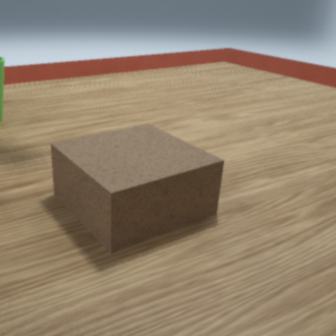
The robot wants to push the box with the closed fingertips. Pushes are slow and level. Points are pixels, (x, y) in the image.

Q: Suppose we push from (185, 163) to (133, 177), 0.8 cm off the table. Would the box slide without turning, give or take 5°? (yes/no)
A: no
